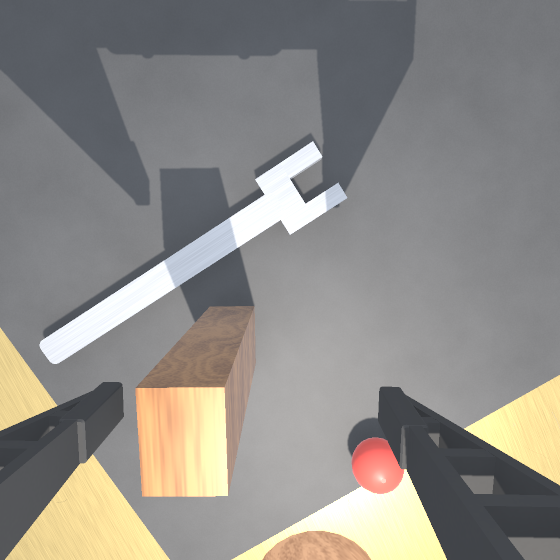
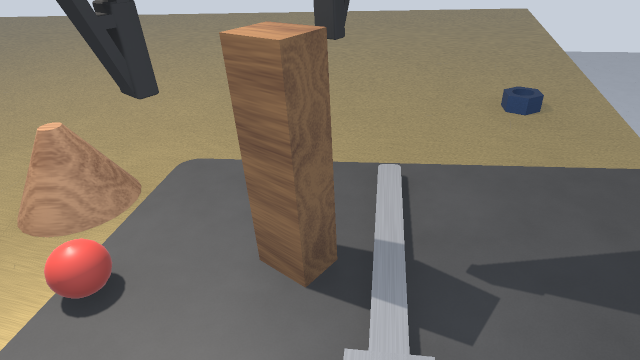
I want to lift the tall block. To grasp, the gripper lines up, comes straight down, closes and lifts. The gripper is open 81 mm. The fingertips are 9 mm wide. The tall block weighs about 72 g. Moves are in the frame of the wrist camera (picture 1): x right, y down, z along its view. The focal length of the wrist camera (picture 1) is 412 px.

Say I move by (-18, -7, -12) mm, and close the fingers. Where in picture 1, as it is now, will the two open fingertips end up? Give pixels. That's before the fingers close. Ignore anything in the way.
(45, 388) and (324, 393)

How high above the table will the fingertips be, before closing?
129 mm

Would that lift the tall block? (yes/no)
no

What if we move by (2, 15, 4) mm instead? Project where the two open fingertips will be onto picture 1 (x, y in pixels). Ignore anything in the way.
(135, 441) and (381, 445)

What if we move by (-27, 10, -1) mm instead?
(36, 431) and (292, 436)

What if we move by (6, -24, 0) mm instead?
(141, 325) and (395, 329)

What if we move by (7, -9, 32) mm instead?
(173, 354) and (377, 357)

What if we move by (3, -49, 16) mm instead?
(148, 249) and (376, 252)

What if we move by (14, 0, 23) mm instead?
(183, 382) and (399, 385)

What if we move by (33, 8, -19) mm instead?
(217, 451) and (515, 456)

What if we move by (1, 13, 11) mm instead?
(138, 428) and (372, 432)
